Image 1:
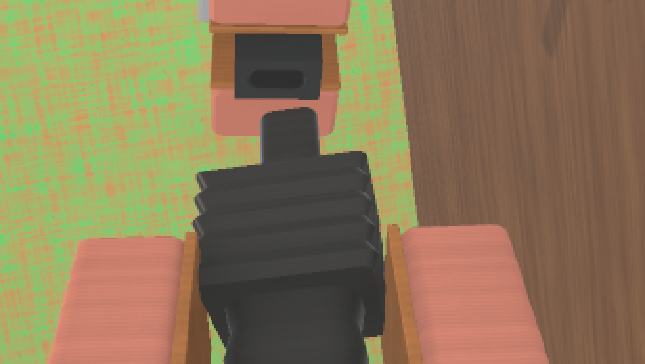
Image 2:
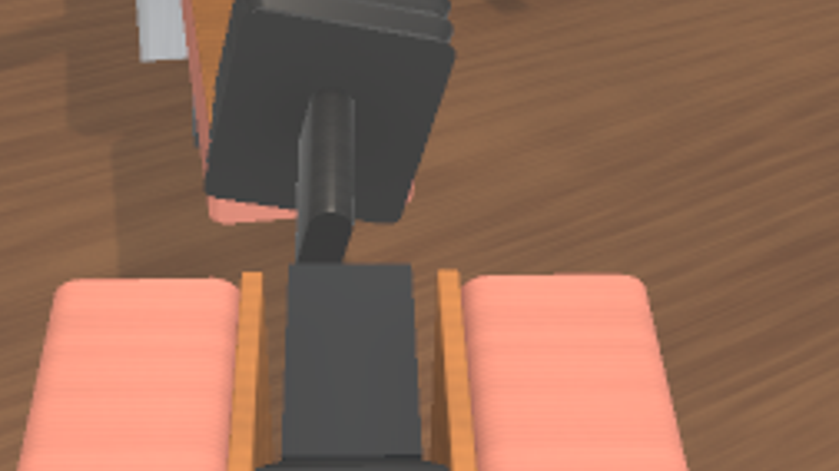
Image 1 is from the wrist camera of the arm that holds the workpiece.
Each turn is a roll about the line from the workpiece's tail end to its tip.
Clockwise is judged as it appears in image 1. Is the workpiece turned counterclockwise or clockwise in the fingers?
Counterclockwise

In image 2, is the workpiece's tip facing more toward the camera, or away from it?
Toward

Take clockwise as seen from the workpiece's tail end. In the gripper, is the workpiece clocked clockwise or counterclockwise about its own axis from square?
Counterclockwise

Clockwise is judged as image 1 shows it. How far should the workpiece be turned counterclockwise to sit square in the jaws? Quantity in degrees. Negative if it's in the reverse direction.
-9.0
